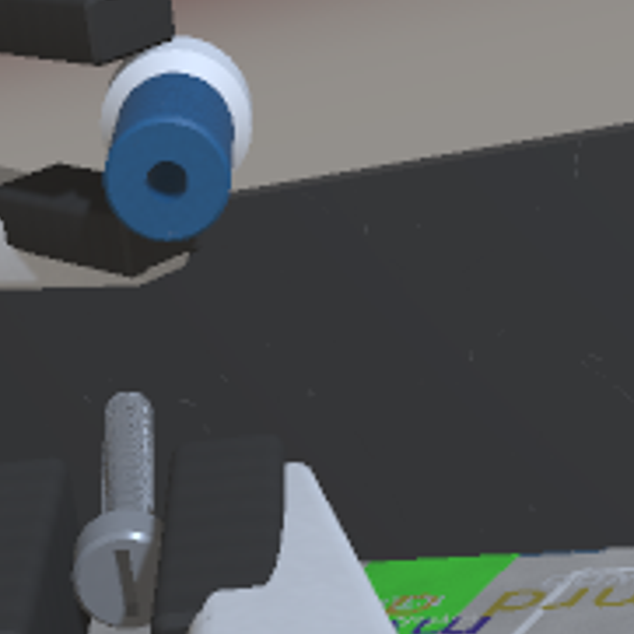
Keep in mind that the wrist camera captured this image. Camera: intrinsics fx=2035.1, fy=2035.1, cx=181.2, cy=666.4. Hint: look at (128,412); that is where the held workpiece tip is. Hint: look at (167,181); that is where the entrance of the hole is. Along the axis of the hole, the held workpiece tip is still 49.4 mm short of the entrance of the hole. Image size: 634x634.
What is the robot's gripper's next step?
Swing the held workpiece's back end 3.2° left, pivoting on its tip. Then slide it straight in.

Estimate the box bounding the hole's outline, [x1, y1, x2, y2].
[145, 160, 188, 202]

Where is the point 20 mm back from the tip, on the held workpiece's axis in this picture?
(127,557)

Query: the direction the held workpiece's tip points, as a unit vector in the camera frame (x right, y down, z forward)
[-0.02, -0.49, 0.87]

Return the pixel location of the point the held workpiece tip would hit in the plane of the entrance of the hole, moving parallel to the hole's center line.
(166,178)

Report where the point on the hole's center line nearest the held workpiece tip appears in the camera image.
(129,416)

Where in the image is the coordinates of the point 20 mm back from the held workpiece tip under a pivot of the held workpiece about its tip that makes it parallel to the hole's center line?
(105,559)

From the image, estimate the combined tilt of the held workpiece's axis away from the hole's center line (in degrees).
3.4°
